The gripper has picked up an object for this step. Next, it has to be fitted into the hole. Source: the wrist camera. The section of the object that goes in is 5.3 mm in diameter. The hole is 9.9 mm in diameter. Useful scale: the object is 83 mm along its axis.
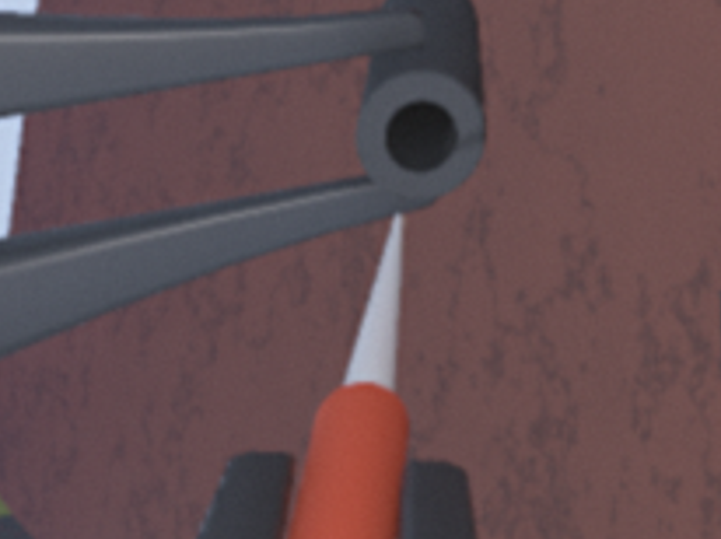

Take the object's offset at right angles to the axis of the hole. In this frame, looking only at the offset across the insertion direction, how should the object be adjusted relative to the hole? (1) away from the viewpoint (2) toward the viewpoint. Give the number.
2

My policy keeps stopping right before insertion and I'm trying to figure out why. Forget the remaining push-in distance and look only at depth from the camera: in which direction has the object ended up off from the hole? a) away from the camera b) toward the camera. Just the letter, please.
a

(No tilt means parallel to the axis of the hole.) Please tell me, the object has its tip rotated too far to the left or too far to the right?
Too far to the right.

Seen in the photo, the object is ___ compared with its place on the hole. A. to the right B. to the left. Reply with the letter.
B

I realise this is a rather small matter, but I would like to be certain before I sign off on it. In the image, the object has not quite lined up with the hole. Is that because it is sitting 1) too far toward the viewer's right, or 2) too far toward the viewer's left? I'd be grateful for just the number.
2
